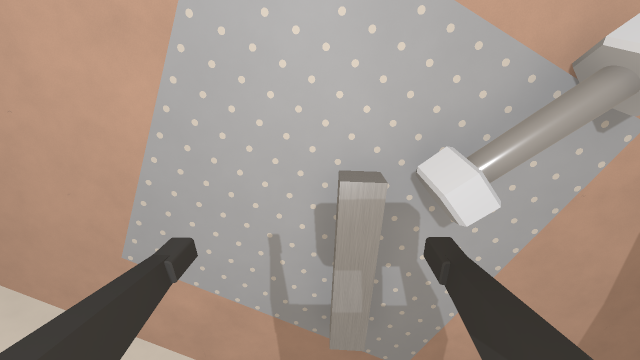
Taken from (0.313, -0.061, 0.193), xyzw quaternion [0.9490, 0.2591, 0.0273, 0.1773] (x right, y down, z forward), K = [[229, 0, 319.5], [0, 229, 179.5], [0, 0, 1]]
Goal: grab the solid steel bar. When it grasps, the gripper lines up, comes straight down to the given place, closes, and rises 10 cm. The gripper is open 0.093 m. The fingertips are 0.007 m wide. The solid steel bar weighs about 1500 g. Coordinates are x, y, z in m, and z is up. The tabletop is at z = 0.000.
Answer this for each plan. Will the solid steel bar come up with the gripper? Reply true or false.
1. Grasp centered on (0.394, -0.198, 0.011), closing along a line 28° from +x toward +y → true
